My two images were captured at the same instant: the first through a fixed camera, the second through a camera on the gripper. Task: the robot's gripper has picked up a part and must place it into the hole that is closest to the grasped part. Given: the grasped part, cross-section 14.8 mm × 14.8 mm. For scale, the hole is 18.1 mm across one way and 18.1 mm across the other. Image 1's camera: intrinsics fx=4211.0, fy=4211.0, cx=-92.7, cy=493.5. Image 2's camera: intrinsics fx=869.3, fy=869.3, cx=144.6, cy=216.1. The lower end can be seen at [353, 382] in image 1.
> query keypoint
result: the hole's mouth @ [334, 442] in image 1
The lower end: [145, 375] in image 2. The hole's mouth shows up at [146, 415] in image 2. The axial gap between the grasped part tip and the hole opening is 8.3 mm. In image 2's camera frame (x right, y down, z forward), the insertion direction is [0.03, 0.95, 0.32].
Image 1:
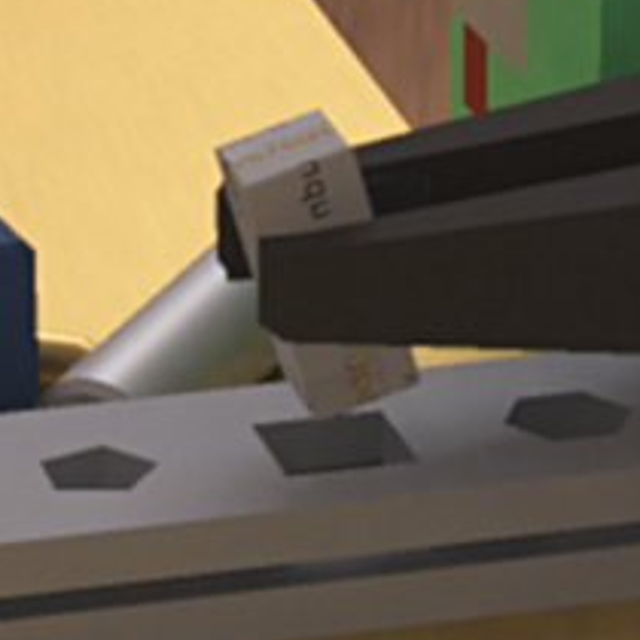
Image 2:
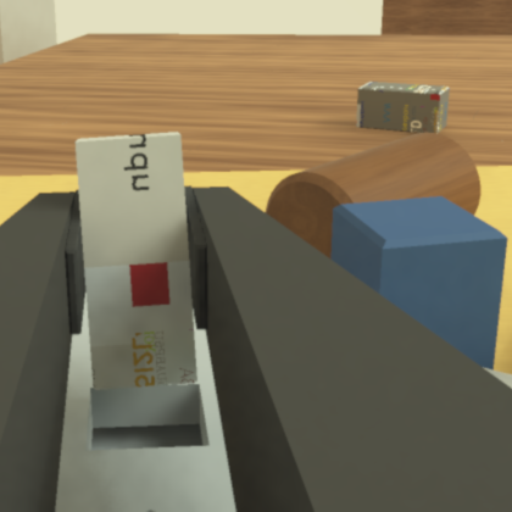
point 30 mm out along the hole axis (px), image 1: [333, 229]
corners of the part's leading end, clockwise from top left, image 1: [289, 380], [387, 342], [418, 384], [318, 422]
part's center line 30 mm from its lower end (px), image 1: [293, 184]
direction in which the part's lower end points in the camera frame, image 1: [0.31, 0.83, 0.46]
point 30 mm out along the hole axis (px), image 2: [140, 233]
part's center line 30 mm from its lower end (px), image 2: [131, 175]
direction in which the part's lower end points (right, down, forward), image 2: [0.07, 1.00, 0.04]
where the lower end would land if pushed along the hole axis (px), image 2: [146, 424]
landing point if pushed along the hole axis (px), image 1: [353, 440]

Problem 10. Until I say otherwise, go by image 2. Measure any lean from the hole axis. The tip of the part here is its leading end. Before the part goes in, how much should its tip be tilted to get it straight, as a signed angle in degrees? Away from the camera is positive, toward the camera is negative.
+16°

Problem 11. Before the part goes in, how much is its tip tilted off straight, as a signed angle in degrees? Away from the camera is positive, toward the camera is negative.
-16°

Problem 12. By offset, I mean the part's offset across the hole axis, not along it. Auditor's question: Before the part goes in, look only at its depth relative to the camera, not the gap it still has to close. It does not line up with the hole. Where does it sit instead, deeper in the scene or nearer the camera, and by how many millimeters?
Nearer the camera, 2.6 mm

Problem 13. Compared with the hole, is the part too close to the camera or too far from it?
Too close

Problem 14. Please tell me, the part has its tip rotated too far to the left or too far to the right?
Too far to the right.

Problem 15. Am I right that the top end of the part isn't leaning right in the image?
Yes

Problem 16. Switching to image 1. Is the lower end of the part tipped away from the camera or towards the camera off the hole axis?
away

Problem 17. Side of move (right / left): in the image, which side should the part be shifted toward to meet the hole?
Left

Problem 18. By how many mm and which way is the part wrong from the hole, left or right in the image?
2.5 mm right
